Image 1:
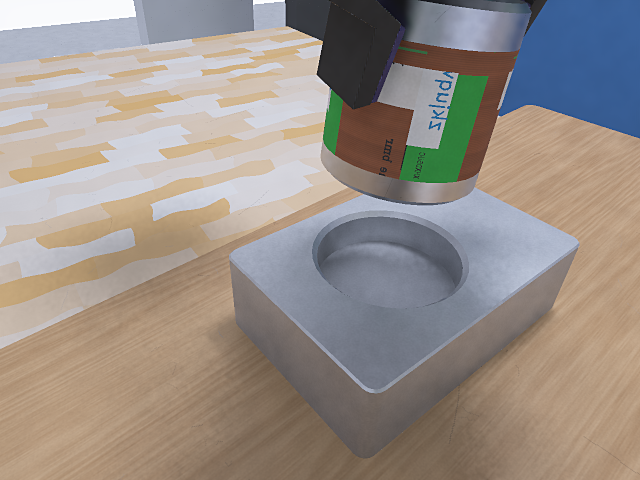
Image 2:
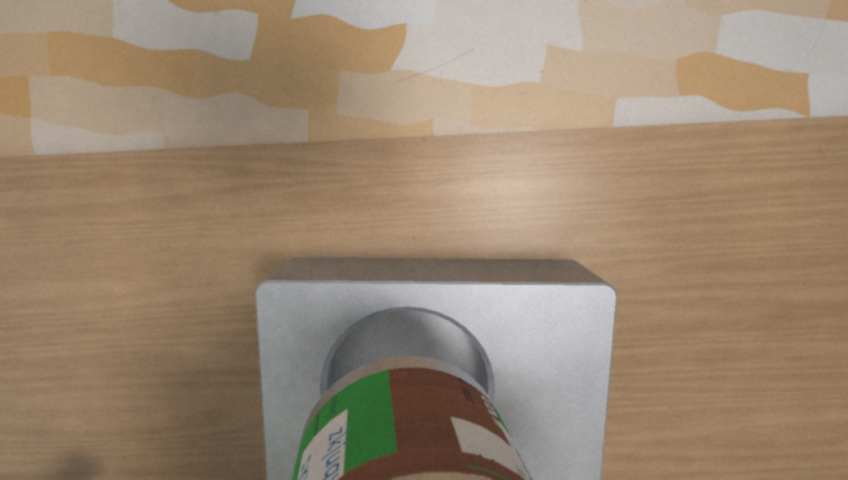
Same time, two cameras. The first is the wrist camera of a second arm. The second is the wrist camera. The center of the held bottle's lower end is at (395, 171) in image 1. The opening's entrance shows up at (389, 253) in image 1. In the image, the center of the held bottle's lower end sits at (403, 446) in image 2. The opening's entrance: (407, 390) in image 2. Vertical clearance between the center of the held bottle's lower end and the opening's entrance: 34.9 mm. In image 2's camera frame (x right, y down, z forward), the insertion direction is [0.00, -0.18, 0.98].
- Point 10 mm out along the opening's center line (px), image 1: (392, 232)
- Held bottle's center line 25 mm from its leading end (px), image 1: (412, 100)
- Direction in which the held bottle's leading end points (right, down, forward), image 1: [-0.13, 0.84, 0.52]
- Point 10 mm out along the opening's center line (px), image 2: (406, 405)
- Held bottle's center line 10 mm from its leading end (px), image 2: (406, 471)
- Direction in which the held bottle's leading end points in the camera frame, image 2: [-0.13, -0.18, 0.98]
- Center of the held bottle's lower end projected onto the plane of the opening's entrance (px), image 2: (407, 383)
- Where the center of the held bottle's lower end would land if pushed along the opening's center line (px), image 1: (385, 249)

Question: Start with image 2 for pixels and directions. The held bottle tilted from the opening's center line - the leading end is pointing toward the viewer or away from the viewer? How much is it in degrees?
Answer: Away, 0.8°

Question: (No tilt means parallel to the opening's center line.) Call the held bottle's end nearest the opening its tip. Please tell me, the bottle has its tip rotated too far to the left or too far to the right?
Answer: Too far to the left.

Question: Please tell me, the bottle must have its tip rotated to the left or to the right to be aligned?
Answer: To the right.

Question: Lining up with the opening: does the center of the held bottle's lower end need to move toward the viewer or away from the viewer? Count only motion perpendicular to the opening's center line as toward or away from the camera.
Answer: Away

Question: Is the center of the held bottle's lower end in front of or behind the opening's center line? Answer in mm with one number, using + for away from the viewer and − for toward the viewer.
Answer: -2.7

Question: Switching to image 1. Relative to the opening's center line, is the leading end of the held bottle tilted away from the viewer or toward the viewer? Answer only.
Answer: Toward

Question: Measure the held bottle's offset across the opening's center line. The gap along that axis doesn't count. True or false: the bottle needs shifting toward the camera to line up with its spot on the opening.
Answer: True

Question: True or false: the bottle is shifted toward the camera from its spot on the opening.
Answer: False

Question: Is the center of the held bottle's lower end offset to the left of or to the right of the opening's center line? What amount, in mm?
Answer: Left, 2.0 mm

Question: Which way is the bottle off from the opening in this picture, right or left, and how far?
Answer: Left, 2.0 mm
